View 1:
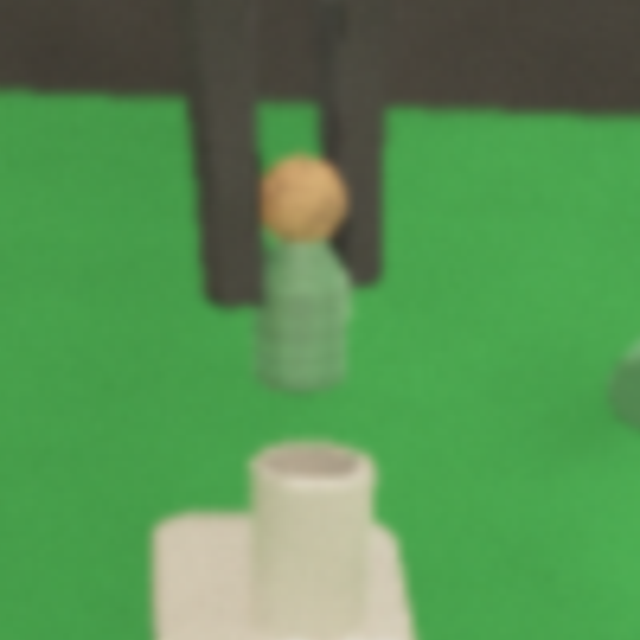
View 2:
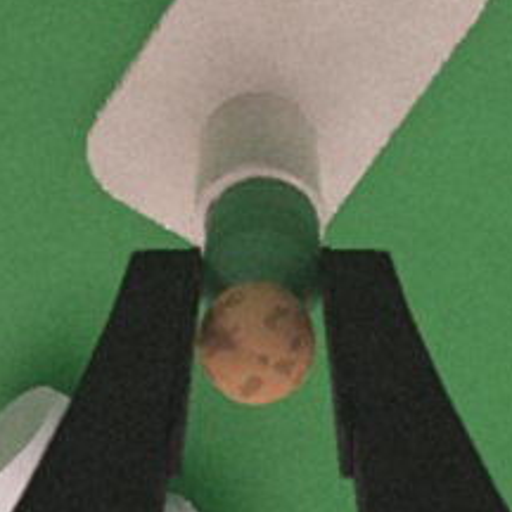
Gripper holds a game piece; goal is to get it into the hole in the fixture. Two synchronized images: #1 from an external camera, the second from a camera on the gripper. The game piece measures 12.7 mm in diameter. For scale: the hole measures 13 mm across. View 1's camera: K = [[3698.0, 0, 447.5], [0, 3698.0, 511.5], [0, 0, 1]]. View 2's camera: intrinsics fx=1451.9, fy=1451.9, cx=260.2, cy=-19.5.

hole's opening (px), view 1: (313, 463)
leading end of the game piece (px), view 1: (298, 378)
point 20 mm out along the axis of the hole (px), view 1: (321, 320)
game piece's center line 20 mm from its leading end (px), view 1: (300, 234)
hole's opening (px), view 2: (258, 225)
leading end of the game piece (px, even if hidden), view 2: (263, 226)
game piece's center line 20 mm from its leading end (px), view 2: (258, 317)
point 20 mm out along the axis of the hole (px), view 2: (258, 311)
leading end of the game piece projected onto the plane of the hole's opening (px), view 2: (263, 186)
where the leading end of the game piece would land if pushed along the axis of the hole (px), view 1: (295, 451)
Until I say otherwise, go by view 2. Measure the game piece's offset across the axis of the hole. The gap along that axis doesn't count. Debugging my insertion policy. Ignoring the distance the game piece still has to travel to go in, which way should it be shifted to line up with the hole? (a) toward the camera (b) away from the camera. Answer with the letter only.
b
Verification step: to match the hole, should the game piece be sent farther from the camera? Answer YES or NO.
YES
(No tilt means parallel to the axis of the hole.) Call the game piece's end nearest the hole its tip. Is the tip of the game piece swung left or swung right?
It's swung right.
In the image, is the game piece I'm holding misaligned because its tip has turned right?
Yes
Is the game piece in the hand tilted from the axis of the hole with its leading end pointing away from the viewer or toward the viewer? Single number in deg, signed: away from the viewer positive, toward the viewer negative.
1
